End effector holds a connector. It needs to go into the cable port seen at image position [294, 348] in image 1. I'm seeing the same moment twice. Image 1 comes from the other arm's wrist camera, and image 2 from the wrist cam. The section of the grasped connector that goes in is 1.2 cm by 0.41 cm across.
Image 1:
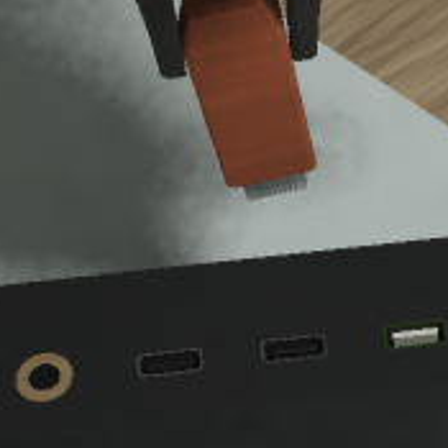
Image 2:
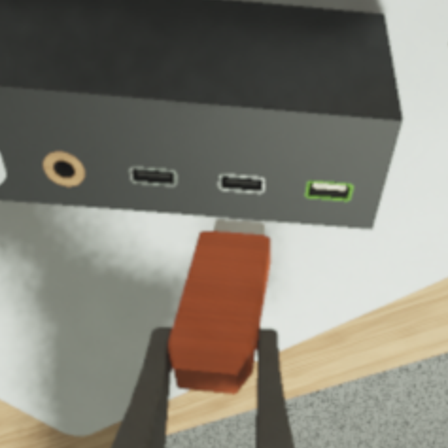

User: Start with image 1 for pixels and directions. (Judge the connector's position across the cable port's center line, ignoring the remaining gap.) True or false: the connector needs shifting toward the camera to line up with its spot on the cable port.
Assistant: True
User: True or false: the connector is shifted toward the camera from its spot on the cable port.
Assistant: False
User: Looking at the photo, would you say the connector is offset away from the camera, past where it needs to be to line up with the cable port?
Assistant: Yes
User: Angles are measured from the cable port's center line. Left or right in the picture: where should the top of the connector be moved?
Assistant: Right
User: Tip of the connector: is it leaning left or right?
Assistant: Right.
